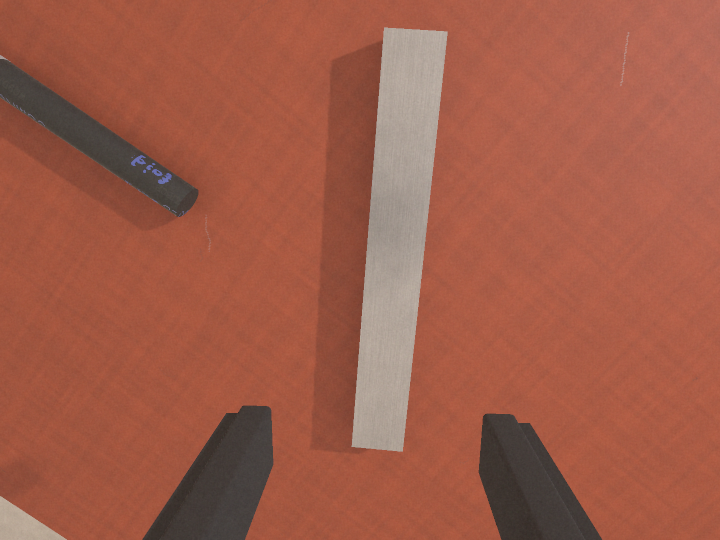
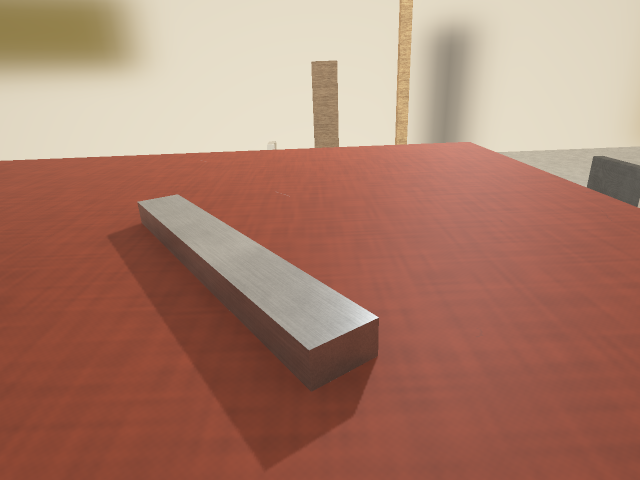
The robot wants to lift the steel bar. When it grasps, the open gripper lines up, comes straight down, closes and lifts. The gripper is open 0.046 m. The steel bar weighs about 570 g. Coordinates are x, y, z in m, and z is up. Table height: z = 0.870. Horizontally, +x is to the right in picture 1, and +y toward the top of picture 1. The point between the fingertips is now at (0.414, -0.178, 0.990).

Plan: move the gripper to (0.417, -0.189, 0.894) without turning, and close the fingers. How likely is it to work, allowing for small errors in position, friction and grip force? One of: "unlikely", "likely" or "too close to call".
unlikely

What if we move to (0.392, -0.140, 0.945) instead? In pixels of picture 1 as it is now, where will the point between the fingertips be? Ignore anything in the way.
(306, 242)

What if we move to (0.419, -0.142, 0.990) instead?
(400, 283)
